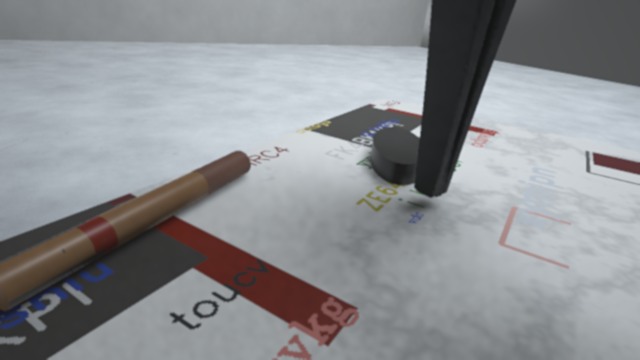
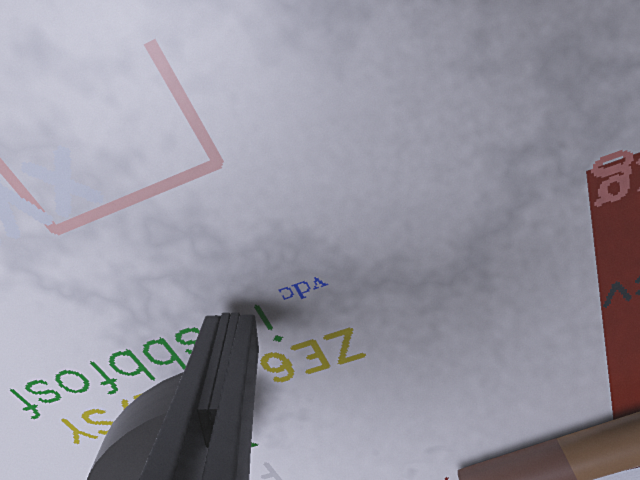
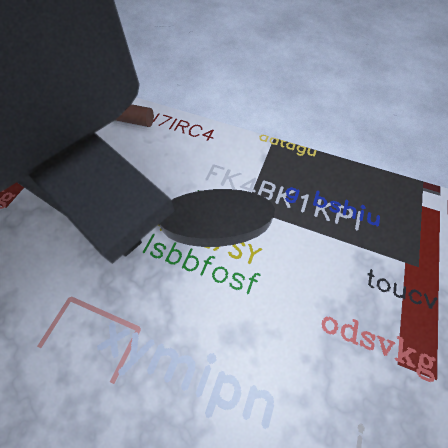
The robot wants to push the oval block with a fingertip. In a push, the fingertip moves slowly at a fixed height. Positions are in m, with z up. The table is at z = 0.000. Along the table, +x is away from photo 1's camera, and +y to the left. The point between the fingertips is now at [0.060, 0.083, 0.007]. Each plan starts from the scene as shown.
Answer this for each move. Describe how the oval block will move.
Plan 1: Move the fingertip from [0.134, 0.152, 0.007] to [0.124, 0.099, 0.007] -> It slides along with almost no turn.
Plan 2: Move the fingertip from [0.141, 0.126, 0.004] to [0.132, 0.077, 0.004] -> It slides, and turns clockwise by about 50° (seen from above).
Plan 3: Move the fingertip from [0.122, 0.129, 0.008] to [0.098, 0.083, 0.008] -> It slides, and turns counterclockwise by about 45° (seen from above).
